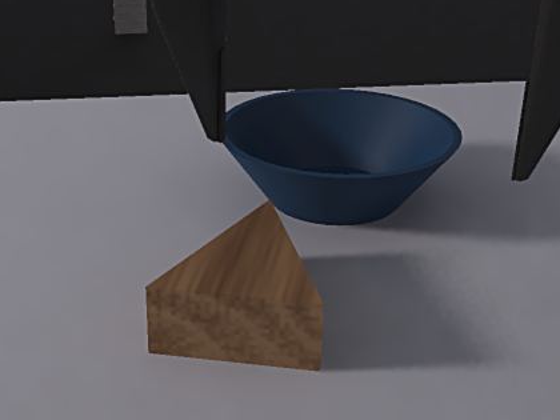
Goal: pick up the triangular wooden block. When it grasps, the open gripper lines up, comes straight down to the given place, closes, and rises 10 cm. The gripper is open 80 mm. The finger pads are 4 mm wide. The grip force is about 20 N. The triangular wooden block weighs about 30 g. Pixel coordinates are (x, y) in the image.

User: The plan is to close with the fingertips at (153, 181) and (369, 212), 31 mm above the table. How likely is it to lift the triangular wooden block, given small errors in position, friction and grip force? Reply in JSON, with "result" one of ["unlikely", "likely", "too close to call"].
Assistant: {"result": "unlikely"}
